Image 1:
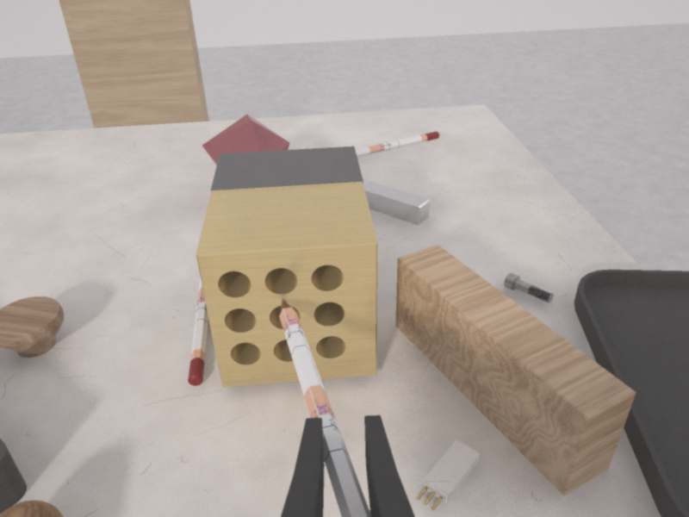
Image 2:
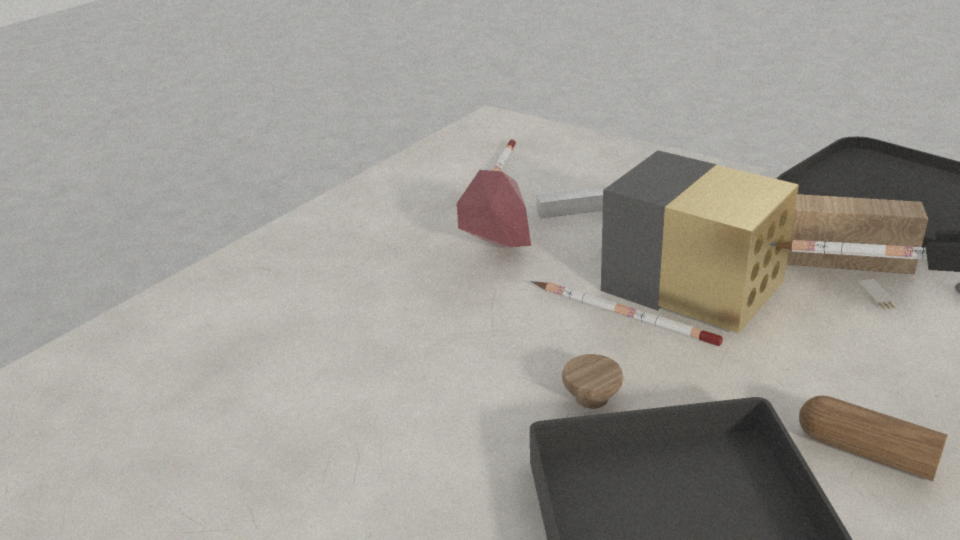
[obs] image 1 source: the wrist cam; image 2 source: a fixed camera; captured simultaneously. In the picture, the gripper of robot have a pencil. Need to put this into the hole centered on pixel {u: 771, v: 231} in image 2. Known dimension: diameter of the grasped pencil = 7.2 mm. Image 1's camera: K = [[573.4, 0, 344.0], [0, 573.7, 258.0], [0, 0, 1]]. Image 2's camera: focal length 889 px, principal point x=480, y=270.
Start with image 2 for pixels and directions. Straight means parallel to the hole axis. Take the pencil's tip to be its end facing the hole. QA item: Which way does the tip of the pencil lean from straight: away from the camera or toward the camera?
The tip leans 4° toward the camera.

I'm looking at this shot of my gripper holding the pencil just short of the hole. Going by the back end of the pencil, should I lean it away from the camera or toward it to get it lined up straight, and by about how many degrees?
Toward the camera, 4°

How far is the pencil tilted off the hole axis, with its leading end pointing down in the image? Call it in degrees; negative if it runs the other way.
13

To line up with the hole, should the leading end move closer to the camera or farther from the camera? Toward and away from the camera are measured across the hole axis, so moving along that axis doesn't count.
closer

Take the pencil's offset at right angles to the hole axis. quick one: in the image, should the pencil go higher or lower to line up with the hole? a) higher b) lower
a
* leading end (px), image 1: x=282, y=298
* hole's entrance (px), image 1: x=281, y=281
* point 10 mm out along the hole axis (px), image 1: x=280, y=295
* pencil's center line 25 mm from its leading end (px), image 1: x=292, y=327
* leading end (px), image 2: x=769, y=244
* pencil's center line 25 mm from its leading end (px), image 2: x=810, y=246
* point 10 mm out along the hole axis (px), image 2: x=786, y=236
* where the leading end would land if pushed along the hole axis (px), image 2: x=769, y=244
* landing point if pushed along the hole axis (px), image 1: x=282, y=298

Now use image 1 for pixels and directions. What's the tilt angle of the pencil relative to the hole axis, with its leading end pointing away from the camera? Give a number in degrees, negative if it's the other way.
10

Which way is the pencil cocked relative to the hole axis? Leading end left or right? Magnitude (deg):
9 deg left

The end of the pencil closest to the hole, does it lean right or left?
It leans left.

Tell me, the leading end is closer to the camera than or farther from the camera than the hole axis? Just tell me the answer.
farther
